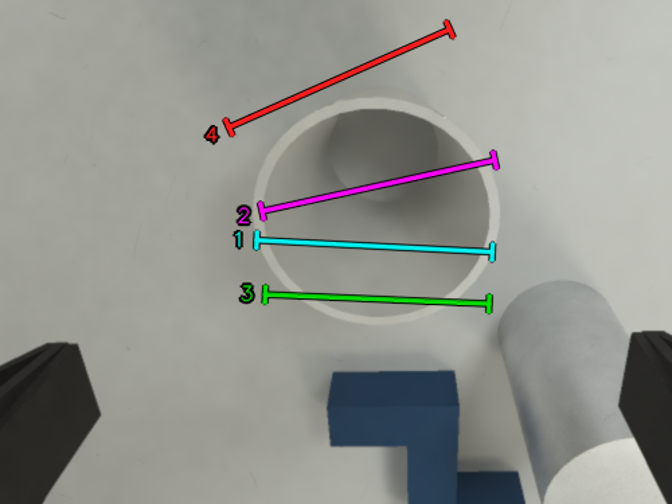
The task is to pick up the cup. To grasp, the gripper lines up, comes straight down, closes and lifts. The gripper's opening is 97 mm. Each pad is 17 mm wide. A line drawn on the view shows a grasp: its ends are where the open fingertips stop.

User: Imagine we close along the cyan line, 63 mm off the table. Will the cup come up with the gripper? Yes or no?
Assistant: Yes
